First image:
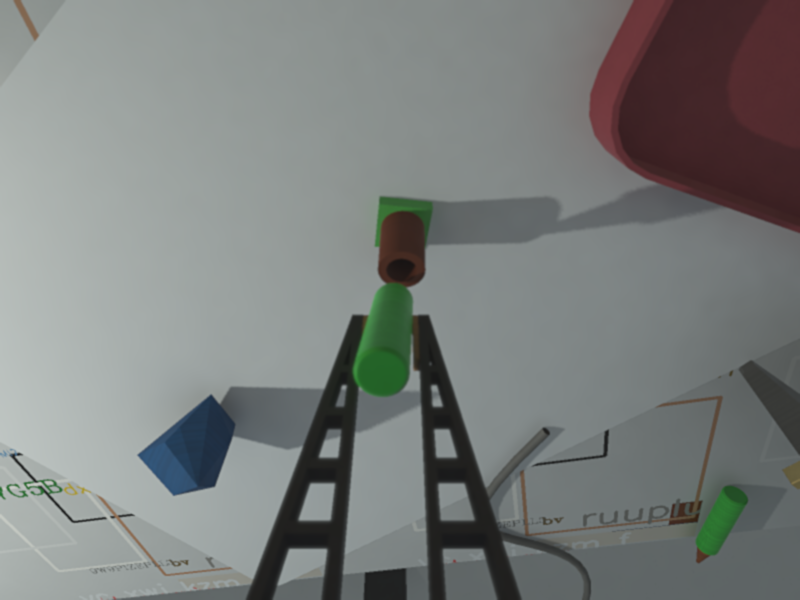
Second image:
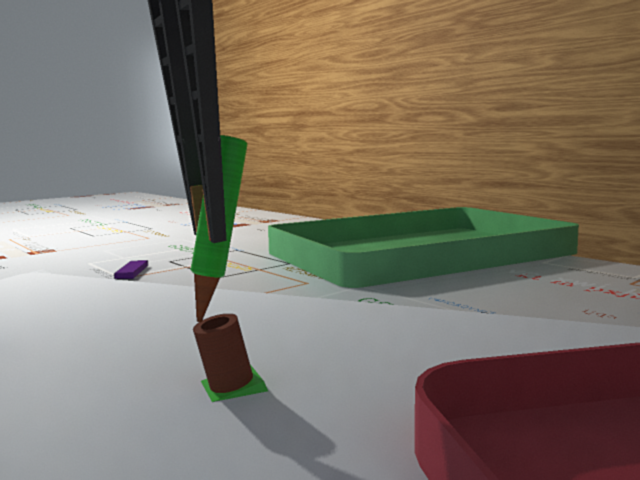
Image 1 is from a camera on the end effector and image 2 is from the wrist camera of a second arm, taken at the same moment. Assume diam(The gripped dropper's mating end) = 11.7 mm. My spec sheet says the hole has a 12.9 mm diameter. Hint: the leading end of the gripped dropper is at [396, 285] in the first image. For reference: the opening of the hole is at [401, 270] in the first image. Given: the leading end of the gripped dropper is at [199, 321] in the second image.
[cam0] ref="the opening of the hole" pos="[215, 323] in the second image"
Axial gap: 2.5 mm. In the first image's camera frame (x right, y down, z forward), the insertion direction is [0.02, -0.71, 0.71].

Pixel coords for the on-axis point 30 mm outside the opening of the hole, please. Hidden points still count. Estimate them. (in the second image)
[197, 258]
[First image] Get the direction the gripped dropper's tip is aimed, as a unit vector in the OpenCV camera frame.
[0.04, -0.32, 0.95]
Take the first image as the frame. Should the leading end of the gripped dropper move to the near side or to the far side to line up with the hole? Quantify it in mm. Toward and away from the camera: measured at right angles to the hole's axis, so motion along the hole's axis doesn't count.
near side, 6 mm
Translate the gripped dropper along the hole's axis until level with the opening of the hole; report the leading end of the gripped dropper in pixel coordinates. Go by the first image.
[396, 281]
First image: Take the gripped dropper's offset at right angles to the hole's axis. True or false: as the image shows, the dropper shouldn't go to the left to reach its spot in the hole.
True
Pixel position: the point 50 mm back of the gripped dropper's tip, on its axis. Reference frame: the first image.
[388, 330]
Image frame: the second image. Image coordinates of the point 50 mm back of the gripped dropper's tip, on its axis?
[218, 207]
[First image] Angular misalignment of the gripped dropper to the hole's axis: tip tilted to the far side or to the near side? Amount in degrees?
far side, 26.2 degrees
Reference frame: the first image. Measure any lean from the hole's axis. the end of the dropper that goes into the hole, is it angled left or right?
right
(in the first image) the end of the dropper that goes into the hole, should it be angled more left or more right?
left
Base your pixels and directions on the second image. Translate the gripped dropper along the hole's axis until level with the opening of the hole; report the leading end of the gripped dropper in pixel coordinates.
[200, 326]
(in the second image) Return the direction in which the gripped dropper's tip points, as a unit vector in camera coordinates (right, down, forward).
[-0.17, 0.99, 0.01]
